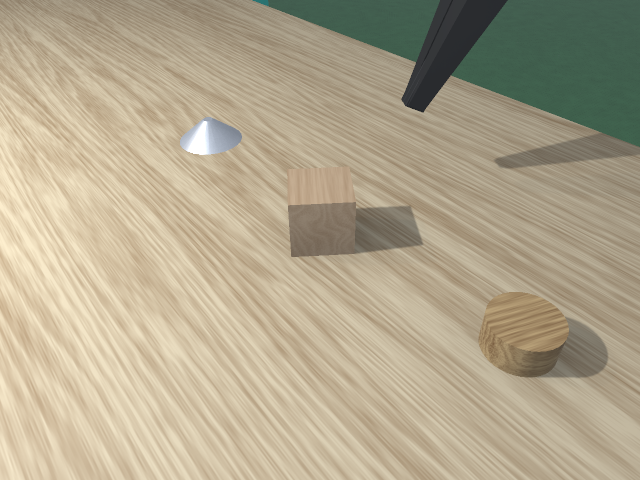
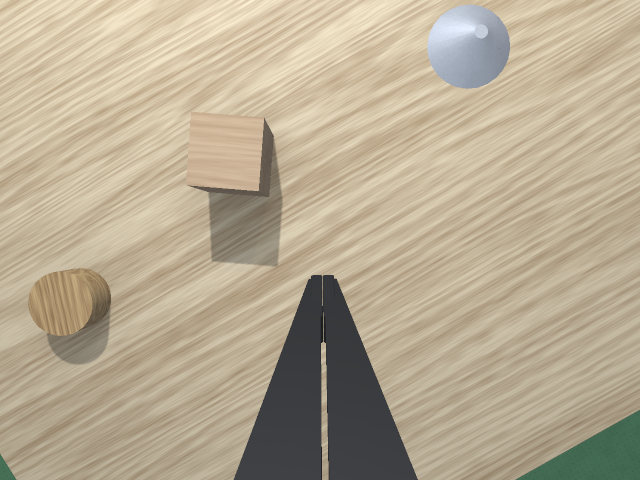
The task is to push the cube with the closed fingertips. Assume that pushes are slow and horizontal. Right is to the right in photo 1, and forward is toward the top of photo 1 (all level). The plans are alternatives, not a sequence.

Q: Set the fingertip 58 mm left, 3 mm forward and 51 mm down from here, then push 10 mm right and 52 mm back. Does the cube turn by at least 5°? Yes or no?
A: Yes

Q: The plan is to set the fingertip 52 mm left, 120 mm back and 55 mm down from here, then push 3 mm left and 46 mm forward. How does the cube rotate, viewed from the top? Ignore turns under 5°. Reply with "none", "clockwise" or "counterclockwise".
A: counterclockwise

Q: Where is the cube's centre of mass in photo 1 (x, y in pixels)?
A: (320, 211)

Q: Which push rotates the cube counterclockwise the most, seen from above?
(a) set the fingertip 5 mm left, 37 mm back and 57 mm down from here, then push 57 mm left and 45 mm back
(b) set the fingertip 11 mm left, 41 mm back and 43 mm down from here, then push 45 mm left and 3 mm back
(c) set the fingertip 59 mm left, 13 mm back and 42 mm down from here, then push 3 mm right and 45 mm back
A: (b)

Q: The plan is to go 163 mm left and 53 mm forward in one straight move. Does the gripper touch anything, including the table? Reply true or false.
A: false

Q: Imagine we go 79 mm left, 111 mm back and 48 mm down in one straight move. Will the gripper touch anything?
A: Yes

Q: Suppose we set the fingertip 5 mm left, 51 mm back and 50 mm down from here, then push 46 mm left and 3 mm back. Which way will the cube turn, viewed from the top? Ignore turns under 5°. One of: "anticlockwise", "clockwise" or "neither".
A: anticlockwise

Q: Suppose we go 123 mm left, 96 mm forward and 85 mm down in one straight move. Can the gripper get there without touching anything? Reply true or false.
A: false

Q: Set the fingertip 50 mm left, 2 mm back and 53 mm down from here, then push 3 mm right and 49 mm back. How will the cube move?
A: It slides, and turns clockwise by about 25° (seen from above).
